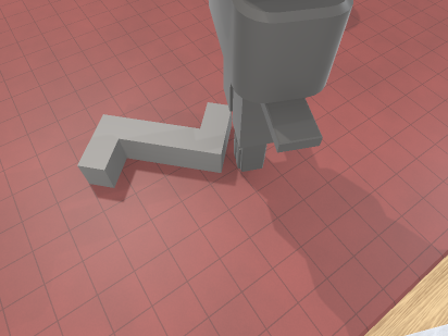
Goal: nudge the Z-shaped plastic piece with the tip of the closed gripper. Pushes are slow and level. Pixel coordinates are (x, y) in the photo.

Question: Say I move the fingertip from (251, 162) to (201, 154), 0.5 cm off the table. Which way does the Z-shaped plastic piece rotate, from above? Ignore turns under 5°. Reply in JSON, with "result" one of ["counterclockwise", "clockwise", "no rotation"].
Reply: {"result": "no rotation"}
